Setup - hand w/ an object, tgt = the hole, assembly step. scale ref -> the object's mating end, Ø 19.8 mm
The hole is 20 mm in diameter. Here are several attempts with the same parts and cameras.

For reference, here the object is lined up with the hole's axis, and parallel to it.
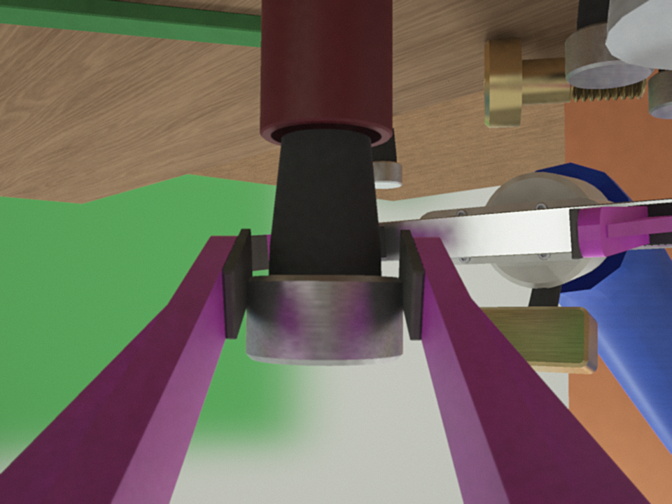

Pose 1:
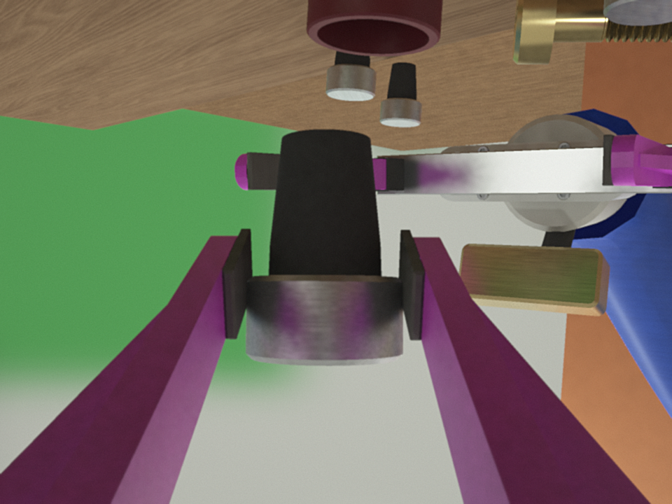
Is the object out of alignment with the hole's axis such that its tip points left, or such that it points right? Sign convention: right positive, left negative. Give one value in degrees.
-3

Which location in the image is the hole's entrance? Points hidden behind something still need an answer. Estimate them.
(372, 37)

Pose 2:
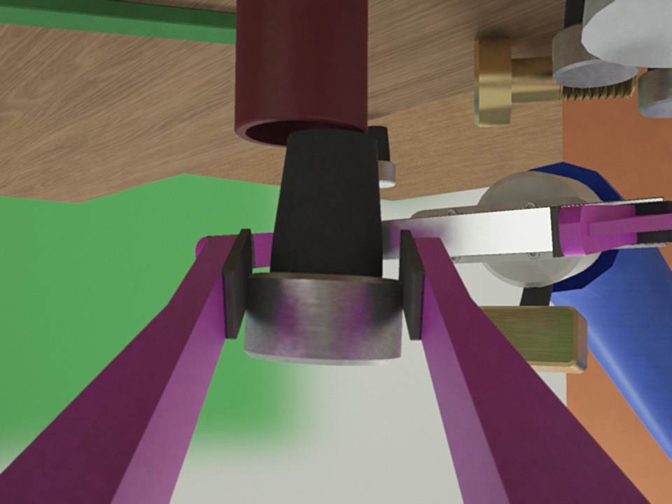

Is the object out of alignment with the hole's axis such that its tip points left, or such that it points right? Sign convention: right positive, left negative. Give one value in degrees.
2

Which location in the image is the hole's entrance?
(301, 134)

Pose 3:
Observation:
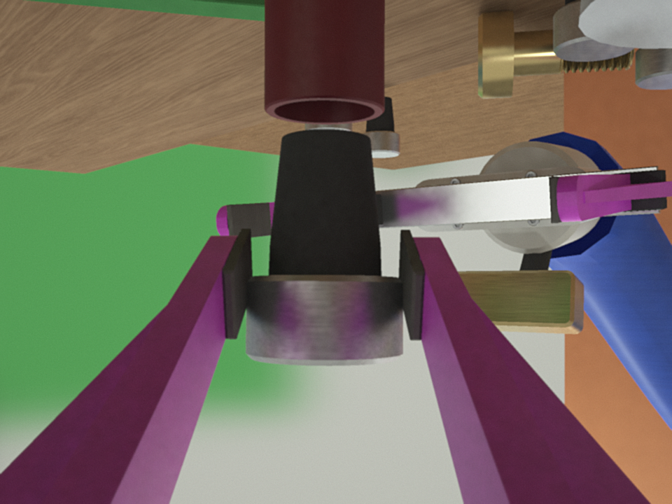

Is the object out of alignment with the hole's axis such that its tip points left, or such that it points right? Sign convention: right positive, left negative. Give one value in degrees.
0

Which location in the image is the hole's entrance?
(324, 112)

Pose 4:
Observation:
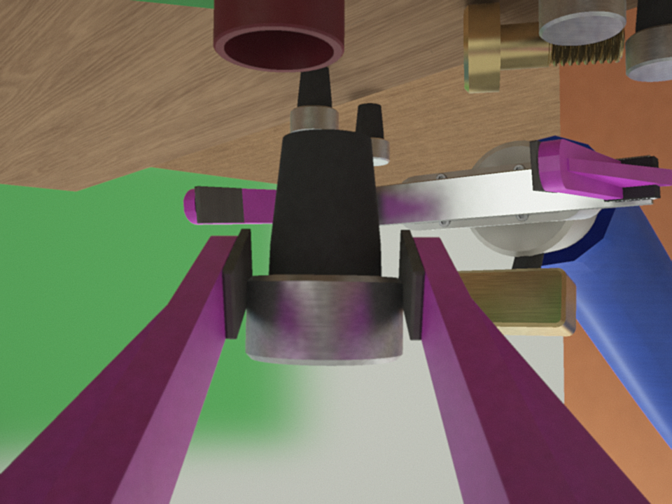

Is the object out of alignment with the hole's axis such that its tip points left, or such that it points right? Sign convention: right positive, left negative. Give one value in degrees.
0

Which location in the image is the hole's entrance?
(279, 51)

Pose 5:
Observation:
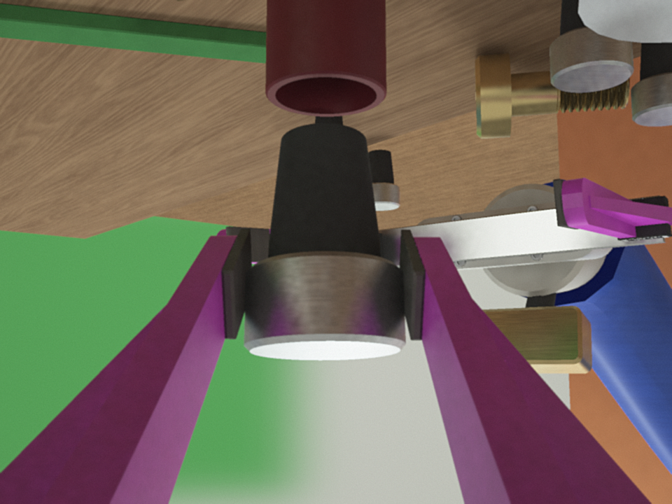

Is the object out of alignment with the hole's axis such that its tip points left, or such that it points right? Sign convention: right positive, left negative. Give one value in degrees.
-1

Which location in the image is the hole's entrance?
(326, 96)

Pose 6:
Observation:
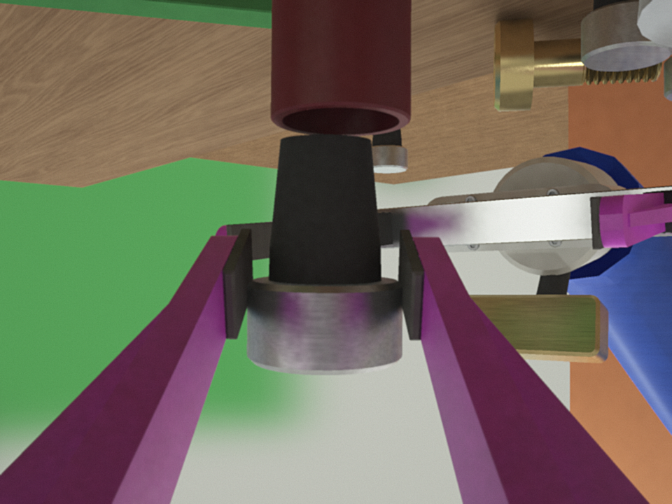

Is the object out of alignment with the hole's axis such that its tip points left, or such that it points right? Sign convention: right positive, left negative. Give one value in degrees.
0

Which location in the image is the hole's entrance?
(340, 122)

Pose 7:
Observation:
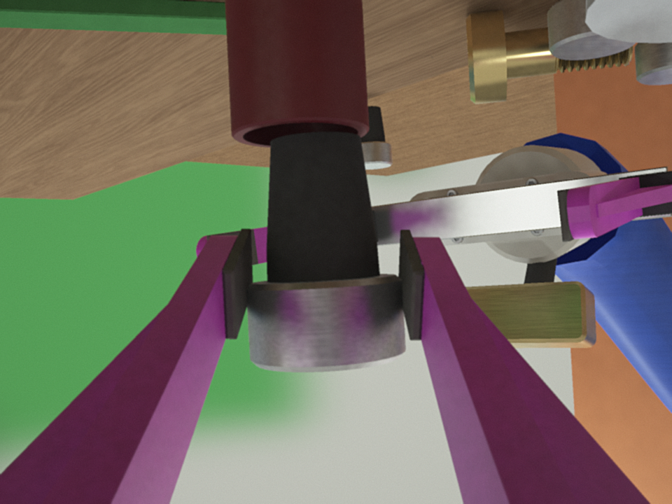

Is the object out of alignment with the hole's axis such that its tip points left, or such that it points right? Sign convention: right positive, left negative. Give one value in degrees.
0

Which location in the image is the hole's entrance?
(300, 135)
